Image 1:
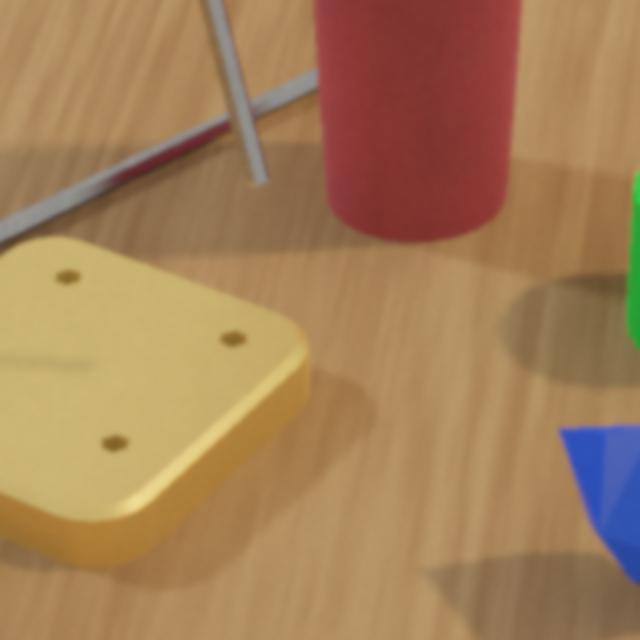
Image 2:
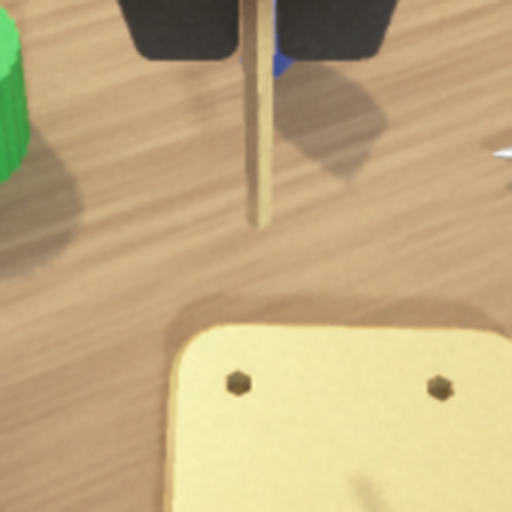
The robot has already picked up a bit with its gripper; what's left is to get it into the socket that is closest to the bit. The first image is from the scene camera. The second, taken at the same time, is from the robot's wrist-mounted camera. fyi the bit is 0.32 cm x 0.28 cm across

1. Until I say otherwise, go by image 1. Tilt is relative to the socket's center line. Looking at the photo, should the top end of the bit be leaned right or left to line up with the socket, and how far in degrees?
Right, 12°
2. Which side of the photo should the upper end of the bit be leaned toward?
The right.
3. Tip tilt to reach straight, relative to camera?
13° away from the camera.
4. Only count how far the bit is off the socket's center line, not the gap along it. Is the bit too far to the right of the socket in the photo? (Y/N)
Y
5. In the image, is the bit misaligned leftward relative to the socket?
No
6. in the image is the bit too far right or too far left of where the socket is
too far right
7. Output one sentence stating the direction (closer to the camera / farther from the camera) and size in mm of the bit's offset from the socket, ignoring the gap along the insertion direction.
The bit is 4.5 mm closer to the camera.
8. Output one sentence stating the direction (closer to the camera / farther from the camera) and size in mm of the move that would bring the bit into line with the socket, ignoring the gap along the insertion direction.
Move it 4.5 mm farther from the camera.
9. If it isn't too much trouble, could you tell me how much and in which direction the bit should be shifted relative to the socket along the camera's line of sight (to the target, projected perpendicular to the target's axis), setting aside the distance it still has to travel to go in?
4.5 mm away from the camera
